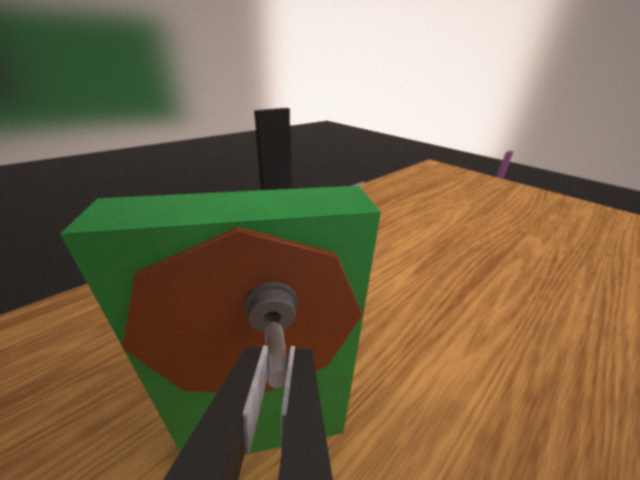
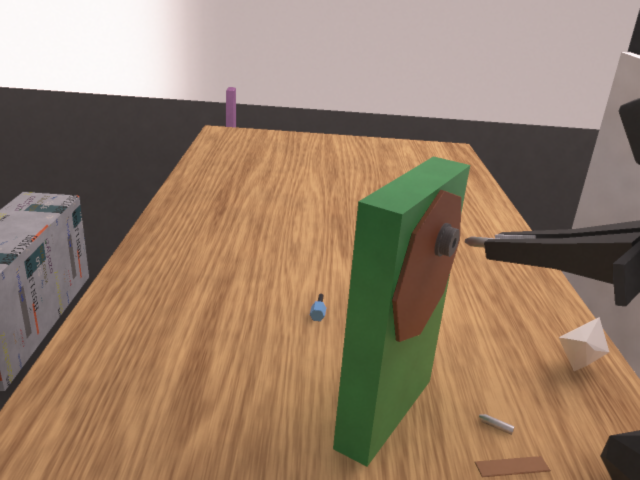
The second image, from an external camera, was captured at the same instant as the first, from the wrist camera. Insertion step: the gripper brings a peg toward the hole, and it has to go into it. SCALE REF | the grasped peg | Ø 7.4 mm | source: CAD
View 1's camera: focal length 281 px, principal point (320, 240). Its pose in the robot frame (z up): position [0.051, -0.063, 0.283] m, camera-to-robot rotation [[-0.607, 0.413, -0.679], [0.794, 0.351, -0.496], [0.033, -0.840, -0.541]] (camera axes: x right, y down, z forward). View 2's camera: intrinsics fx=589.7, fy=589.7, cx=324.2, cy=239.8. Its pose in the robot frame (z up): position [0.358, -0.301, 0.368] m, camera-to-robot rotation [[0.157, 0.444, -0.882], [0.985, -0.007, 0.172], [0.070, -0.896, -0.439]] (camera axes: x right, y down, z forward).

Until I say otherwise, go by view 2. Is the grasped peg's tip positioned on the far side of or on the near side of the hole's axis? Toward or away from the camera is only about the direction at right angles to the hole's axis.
Near side
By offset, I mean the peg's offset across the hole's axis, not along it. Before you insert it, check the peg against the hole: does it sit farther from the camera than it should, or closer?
Closer
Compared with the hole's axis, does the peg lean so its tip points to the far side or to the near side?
Far side
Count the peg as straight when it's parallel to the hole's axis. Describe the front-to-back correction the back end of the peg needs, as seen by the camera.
Leaning away from the camera
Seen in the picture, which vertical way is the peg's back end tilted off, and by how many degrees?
Up, 11°
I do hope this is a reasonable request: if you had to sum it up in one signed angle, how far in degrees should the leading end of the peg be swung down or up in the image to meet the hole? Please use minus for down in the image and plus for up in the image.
+11°
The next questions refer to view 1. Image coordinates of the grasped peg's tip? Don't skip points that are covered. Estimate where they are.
(273, 324)
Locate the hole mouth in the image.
(272, 317)
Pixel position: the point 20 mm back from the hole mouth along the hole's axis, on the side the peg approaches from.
(275, 355)
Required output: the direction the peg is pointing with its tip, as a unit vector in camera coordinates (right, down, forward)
[-0.22, -0.35, 0.91]
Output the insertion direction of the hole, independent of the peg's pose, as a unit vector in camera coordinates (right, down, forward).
[-0.20, -0.54, 0.82]
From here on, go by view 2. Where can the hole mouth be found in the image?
(454, 243)
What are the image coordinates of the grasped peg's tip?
(465, 240)
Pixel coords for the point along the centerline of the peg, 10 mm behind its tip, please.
(478, 242)
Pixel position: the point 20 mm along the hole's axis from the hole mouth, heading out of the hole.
(480, 251)
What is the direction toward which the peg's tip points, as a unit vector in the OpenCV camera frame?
[-0.85, -0.09, 0.52]
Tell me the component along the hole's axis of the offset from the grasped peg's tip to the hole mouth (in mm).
7.7 mm
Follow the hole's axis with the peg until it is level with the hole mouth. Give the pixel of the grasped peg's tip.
(455, 237)
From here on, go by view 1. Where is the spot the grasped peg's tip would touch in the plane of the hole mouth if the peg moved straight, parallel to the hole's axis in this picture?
(272, 311)
